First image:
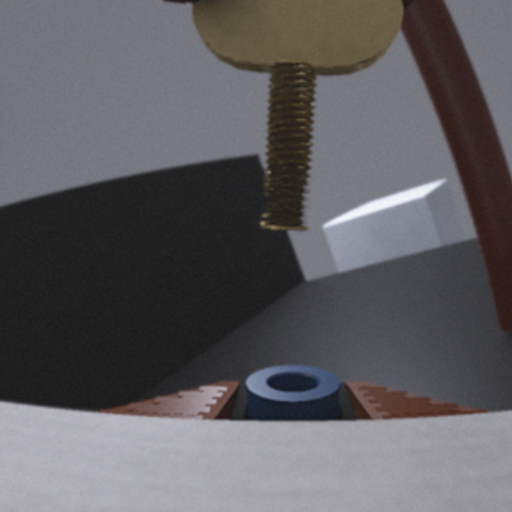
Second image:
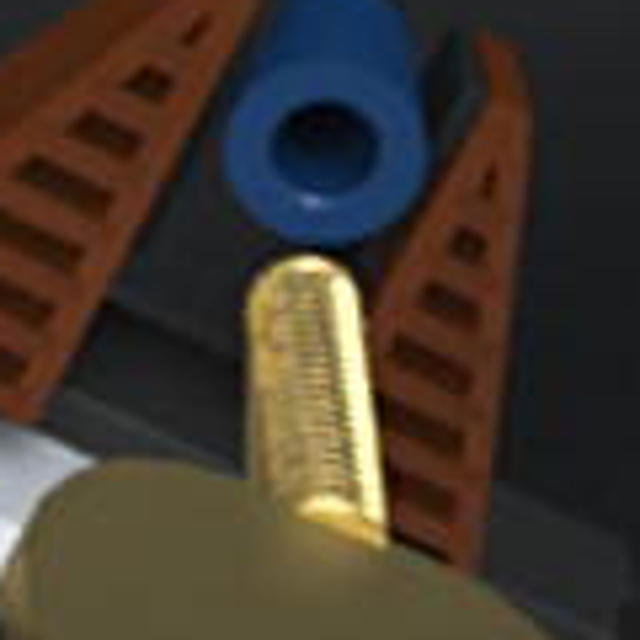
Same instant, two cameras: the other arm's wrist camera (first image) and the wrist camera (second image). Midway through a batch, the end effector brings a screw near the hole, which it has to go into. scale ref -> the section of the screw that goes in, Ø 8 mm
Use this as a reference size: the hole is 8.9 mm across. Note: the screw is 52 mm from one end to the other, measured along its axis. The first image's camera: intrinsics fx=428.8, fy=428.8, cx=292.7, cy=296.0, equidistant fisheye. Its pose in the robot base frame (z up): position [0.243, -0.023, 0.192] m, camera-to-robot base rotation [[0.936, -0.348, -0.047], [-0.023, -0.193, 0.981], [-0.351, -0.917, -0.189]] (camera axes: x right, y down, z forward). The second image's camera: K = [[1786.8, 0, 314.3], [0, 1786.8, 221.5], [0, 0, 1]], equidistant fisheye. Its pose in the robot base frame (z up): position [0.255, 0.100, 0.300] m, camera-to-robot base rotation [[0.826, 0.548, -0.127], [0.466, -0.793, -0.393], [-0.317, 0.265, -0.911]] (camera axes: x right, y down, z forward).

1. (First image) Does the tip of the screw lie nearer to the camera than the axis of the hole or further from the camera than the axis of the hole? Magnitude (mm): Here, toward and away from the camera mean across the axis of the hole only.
0 mm
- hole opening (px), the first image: x=293, y=381
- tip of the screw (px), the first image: x=284, y=229
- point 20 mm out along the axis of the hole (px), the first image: x=293, y=268
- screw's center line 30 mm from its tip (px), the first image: x=294, y=53
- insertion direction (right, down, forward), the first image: [0.00, 0.98, 0.19]
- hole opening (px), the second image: x=325, y=153
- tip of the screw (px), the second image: x=304, y=306
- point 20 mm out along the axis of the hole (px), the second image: x=325, y=265
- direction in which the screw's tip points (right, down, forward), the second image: [-0.04, -0.47, 0.88]
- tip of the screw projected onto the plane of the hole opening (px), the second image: x=308, y=150
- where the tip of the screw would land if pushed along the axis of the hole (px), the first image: x=285, y=382
